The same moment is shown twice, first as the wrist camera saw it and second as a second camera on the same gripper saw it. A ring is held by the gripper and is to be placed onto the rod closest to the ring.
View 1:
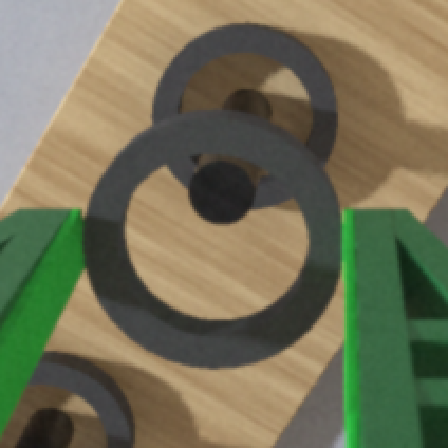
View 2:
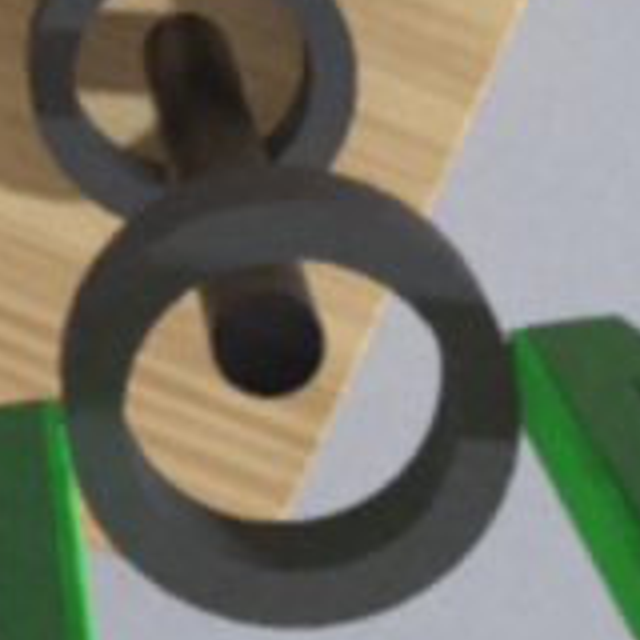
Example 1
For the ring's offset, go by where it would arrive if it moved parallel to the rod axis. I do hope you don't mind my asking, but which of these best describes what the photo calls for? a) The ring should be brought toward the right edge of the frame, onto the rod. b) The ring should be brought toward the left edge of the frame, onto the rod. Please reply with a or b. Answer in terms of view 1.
b
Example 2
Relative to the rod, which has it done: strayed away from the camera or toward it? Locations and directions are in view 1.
away
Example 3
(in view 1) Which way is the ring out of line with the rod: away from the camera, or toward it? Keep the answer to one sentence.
It is out of line away from the camera.
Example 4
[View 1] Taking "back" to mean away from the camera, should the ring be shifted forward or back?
forward
